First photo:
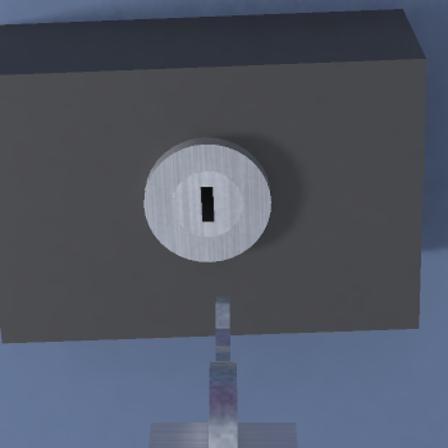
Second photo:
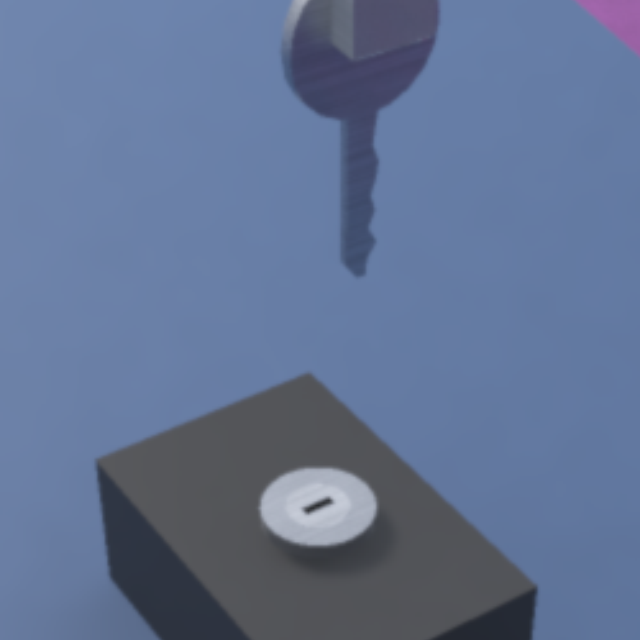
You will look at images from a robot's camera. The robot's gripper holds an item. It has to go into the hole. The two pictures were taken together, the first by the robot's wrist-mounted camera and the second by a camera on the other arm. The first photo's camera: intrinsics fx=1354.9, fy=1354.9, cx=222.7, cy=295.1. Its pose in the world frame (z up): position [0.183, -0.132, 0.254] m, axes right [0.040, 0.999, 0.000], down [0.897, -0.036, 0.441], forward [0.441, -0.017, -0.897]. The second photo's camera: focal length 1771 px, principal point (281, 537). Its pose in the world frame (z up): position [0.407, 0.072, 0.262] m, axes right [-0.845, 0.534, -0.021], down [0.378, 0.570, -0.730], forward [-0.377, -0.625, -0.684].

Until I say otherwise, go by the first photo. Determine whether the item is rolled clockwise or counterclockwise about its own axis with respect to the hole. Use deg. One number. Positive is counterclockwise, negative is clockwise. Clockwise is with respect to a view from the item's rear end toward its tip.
-2

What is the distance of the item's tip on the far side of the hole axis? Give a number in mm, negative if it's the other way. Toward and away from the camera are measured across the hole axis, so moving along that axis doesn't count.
-7

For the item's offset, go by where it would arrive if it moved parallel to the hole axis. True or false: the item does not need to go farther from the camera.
False
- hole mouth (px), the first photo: (207, 204)
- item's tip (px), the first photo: (222, 302)
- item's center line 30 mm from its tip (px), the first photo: (223, 417)
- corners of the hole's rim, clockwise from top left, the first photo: (200, 186), (212, 186), (214, 221), (202, 222)
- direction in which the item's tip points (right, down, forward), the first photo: [0.00, -0.44, 0.90]
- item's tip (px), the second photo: (358, 273)
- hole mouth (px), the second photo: (318, 505)
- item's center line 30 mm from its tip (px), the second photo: (360, 116)
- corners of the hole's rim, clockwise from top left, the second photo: (300, 509), (329, 496), (335, 502), (306, 515)
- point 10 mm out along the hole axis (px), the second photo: (317, 465)
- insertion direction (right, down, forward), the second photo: [0.02, 0.73, 0.68]
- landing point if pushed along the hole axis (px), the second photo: (356, 500)
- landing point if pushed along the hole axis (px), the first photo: (222, 166)

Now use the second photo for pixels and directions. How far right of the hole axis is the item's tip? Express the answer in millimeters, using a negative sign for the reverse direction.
7
